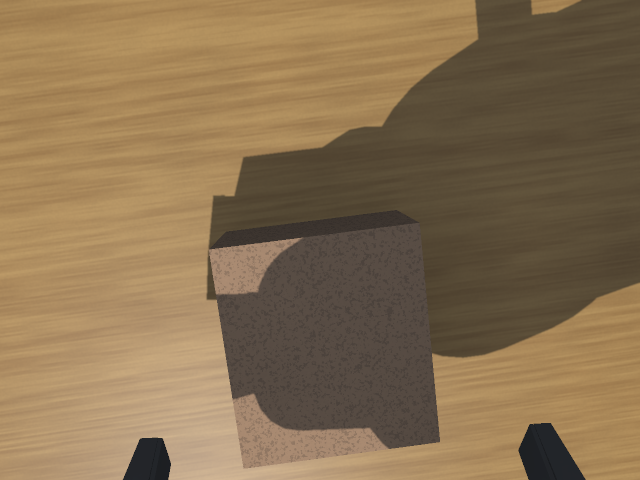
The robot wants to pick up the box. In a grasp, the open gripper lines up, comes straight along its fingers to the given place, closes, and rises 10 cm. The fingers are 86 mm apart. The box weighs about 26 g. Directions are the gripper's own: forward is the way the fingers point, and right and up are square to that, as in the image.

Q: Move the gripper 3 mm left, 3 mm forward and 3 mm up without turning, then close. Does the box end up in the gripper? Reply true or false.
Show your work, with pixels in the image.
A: Open fingertips: [155, 432] and [509, 419]
Their height above the table: 44 mm
Way in: clear.
Between the pads: nothing. They close 11 mm short of it.
Answer: false

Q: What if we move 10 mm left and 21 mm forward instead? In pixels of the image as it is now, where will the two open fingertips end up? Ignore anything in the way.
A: [143, 379] and [461, 368]

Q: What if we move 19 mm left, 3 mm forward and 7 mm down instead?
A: [96, 457] and [439, 444]

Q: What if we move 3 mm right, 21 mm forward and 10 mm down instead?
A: [198, 401] and [500, 390]

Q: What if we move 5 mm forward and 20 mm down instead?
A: [183, 474] and [499, 462]
